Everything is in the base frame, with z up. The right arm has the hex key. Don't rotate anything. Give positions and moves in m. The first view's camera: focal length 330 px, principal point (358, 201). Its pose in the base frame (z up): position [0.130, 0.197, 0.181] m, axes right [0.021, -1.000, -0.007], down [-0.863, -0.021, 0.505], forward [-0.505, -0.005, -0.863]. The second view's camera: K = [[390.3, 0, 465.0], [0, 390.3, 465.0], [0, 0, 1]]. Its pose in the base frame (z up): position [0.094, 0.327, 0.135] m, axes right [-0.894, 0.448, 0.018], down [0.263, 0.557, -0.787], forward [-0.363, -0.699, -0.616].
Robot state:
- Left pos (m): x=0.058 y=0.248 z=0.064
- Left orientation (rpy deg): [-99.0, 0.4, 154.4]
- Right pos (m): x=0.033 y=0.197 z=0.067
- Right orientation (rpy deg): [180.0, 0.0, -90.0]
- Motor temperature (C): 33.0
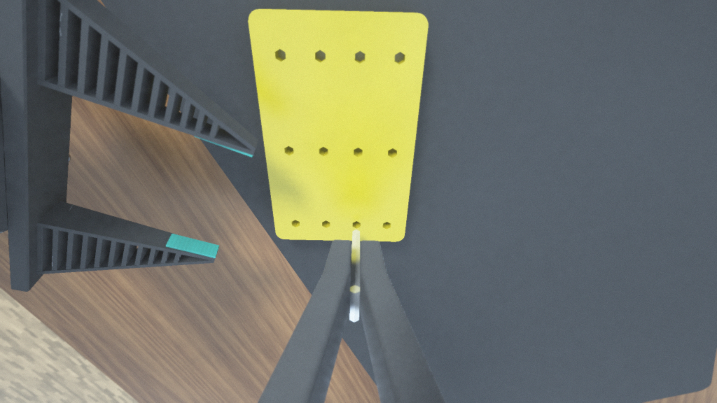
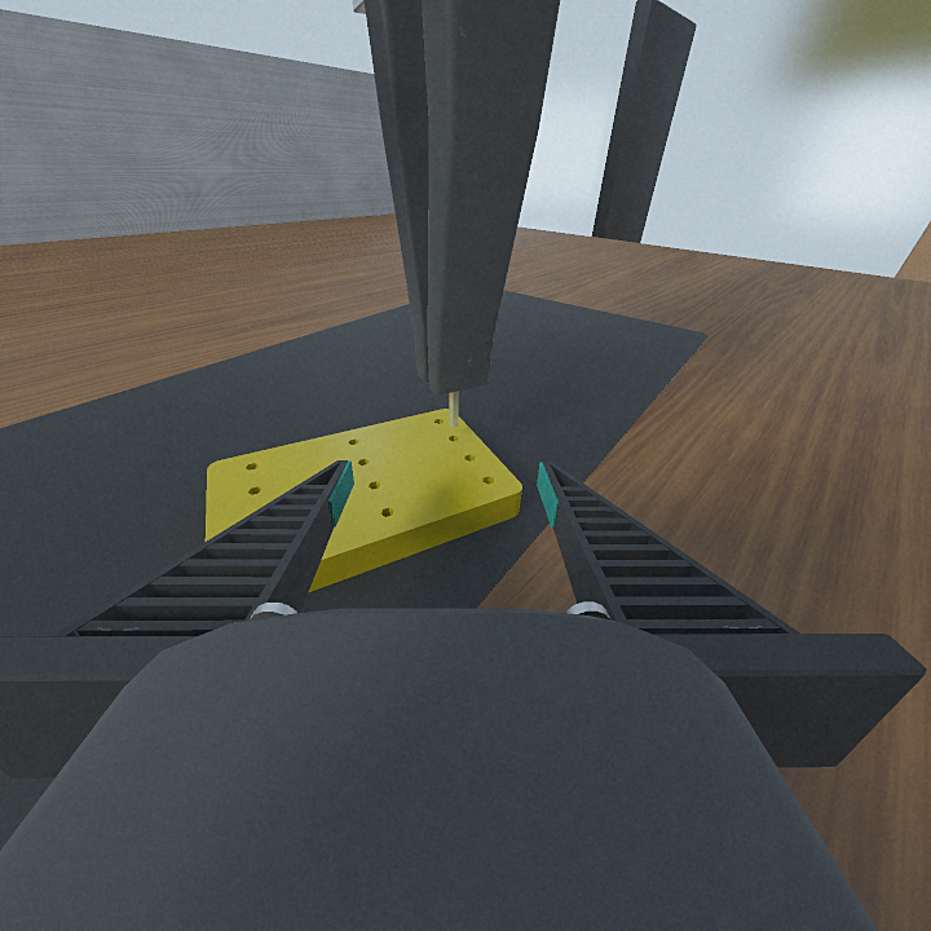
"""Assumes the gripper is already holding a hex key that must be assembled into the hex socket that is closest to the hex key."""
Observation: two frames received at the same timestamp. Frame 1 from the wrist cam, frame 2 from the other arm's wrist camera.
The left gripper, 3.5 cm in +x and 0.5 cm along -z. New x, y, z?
x=0.093 y=0.248 z=0.059
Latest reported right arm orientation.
[180.0, 0.0, -90.0]
